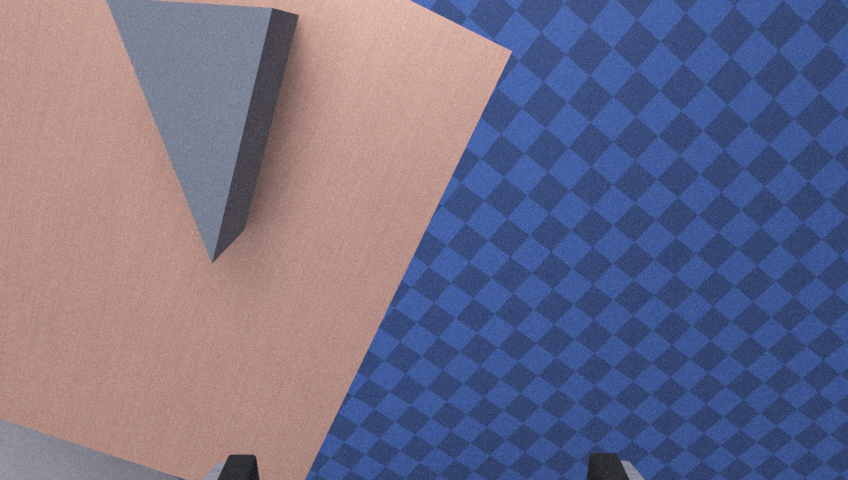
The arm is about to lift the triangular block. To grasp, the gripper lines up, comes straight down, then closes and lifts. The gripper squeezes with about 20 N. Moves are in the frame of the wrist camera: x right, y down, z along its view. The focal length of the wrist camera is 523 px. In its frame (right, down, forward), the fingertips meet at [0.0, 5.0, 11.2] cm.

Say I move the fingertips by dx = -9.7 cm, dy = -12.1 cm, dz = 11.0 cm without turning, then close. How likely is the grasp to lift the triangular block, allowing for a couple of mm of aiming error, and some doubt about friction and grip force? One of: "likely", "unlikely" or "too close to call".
too close to call

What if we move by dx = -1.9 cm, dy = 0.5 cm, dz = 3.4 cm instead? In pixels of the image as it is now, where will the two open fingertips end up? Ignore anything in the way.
[228, 437] and [479, 436]

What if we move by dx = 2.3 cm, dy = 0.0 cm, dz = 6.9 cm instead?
[387, 384] and [590, 383]

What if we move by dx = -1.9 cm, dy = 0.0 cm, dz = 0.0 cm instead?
[172, 472] and [499, 471]
